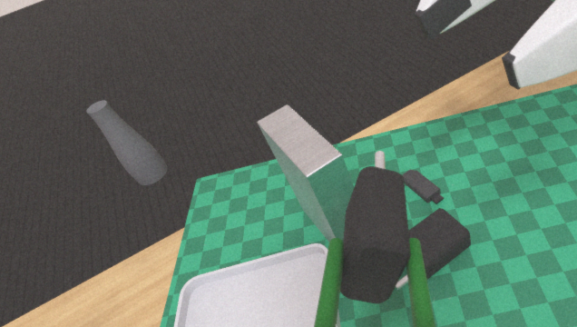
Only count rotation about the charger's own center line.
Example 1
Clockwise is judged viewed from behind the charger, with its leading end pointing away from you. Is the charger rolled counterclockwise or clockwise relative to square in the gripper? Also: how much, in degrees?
16.7° clockwise
